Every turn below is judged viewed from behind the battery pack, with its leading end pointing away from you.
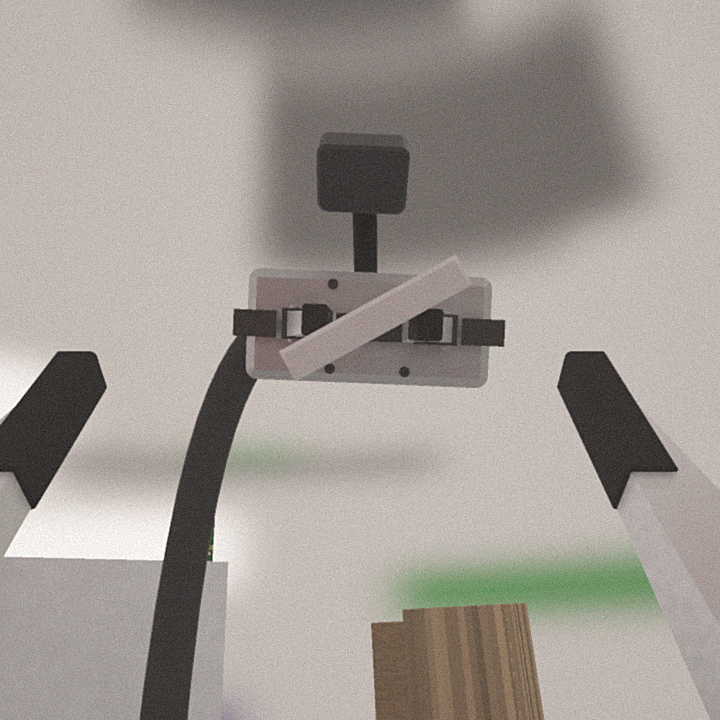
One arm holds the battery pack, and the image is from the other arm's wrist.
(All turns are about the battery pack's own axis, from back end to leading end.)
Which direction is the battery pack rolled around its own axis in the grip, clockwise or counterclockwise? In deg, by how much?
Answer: clockwise, 31 degrees
